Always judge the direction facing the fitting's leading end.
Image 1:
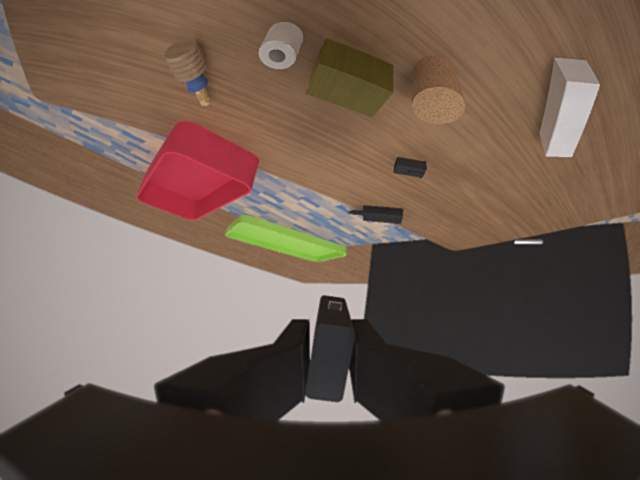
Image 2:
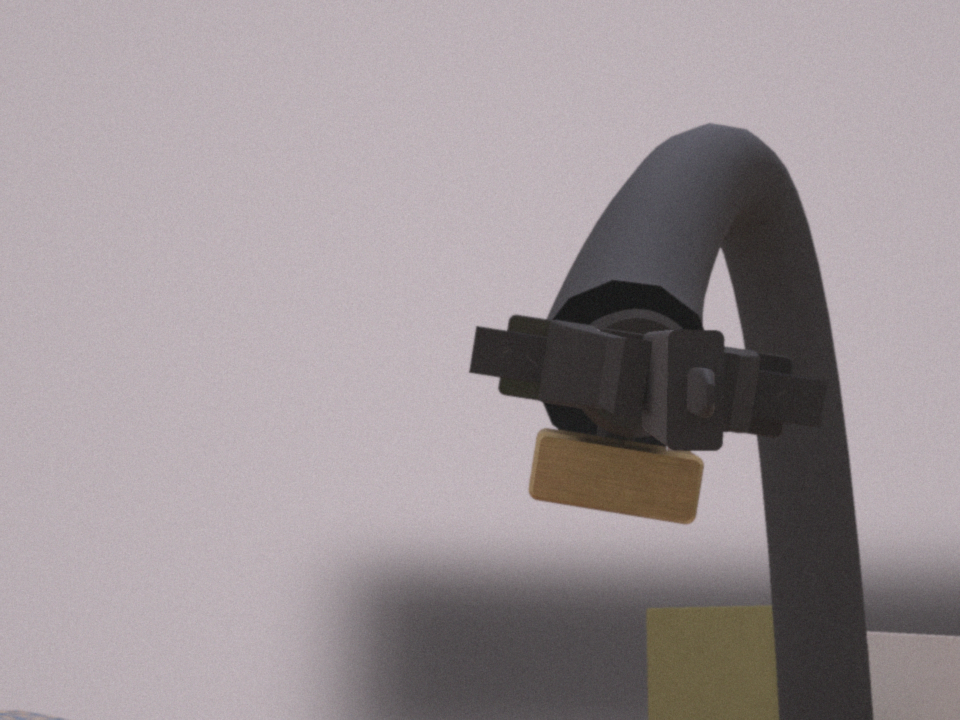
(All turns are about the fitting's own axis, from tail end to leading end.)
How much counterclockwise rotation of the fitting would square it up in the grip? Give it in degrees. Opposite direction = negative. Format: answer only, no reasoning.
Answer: -8.2
